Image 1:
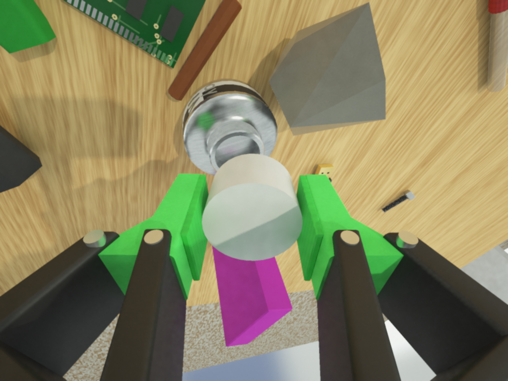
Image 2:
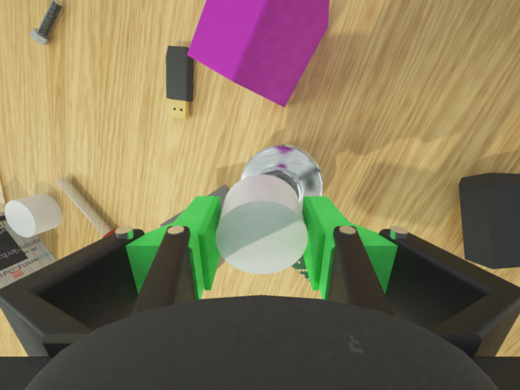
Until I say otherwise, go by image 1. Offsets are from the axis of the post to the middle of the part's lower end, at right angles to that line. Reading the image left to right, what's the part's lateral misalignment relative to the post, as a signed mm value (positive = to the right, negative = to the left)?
+1.2 mm

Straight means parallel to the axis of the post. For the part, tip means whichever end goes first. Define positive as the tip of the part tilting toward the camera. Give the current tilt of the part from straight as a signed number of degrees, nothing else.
-15

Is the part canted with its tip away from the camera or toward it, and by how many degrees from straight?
Tip away from the camera, 15°

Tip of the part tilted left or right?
Right

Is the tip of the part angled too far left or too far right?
Too far right

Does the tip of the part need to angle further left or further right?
Further left
